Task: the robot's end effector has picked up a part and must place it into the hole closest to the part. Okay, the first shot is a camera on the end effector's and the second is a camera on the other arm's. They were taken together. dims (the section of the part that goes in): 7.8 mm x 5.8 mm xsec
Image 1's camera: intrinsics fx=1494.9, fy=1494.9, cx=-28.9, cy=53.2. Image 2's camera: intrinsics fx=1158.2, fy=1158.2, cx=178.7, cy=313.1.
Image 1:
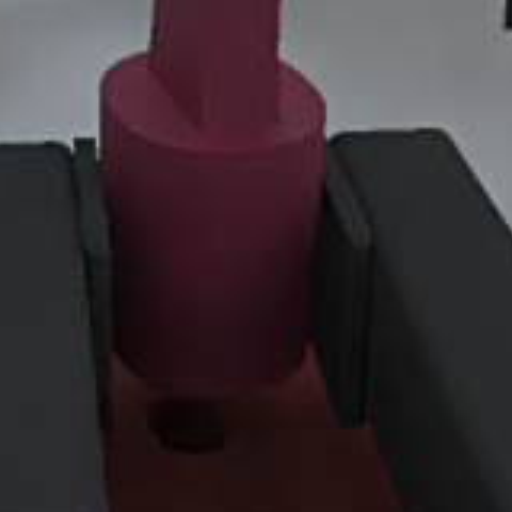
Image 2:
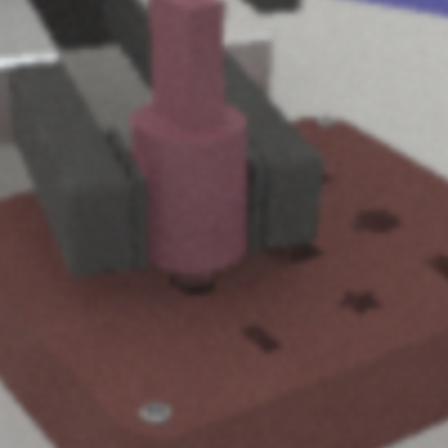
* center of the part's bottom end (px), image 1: [199, 382]
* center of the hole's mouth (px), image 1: [187, 421]
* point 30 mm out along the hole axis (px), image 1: [189, 114]
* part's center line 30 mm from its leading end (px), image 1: [211, 83]
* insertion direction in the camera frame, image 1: [0.05, 0.93, 0.37]
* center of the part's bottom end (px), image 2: [190, 275]
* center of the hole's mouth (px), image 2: [193, 281]
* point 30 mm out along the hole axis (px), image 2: [197, 125]
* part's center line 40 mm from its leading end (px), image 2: [187, 52]
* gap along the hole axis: 2.6 mm
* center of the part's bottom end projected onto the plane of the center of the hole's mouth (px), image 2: [190, 288]
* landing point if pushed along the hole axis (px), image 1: [198, 407]
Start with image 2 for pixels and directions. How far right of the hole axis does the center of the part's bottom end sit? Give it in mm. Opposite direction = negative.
-0.5
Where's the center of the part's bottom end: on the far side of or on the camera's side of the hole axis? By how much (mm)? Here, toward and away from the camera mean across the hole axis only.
camera's side, 2.3 mm
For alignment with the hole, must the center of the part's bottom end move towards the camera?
no
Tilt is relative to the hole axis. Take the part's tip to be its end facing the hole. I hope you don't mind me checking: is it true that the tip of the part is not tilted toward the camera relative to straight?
No
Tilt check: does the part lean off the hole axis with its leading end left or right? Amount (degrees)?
right, 2°
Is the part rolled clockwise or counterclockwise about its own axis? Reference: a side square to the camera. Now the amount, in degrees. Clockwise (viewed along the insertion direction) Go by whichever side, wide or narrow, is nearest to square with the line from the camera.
Can't tell exactly from this view: probably between 22° counterclockwise and 66° counterclockwise. I'd look again from closer, or from another side.
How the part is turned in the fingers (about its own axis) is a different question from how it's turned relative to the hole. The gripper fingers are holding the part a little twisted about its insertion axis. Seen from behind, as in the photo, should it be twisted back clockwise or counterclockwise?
Clockwise
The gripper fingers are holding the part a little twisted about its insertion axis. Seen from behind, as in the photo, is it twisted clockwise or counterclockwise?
Counterclockwise
